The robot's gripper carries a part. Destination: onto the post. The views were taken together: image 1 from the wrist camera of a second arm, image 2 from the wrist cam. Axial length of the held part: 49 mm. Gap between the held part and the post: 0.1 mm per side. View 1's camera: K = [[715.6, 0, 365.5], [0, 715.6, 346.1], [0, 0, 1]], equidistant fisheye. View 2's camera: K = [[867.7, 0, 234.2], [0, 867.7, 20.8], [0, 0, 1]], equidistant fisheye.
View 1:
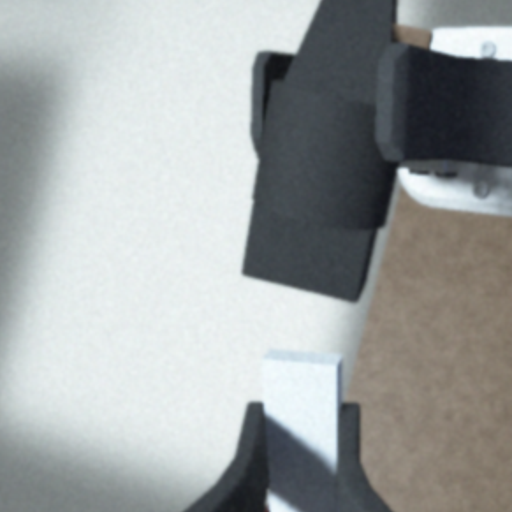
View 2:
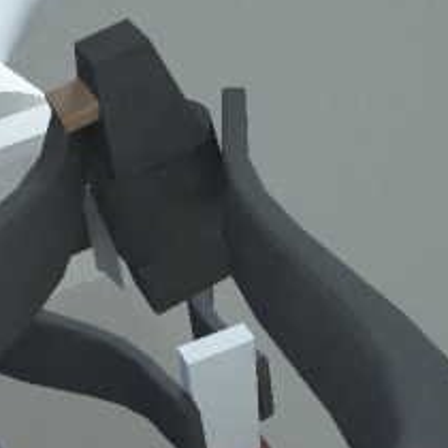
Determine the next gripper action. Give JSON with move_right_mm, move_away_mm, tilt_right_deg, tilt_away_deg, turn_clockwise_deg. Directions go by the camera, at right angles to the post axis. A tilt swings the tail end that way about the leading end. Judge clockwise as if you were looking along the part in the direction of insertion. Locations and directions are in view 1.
{"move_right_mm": -0.6, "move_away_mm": 3.9, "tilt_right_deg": -11, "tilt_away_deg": 2, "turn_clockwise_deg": 2}

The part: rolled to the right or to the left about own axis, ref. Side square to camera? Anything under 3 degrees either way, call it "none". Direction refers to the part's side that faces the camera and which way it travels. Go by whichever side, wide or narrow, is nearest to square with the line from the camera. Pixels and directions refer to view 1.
Left

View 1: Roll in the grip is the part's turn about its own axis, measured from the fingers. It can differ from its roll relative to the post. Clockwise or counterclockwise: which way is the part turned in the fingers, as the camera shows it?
counterclockwise
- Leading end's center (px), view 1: [304, 280]
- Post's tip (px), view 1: [302, 357]
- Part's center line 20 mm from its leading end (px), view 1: [328, 163]
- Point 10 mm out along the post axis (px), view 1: [301, 304]
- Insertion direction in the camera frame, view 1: [-0.02, 0.92, 0.40]
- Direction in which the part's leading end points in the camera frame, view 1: [-0.21, 0.89, 0.40]
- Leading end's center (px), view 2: [193, 272]
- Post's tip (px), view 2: [216, 343]
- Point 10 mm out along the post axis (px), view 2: [212, 304]
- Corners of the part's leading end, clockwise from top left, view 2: [132, 280], [226, 230], [255, 263], [157, 317]
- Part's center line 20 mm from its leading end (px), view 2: [163, 190]
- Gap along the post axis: 15.7 mm
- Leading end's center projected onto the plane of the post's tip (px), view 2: [200, 334]
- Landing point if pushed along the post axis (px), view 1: [306, 366]

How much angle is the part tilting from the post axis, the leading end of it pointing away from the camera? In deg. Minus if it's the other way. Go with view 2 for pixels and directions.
+5

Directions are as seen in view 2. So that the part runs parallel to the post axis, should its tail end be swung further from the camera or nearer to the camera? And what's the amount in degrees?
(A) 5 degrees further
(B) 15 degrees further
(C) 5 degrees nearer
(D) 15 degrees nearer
A
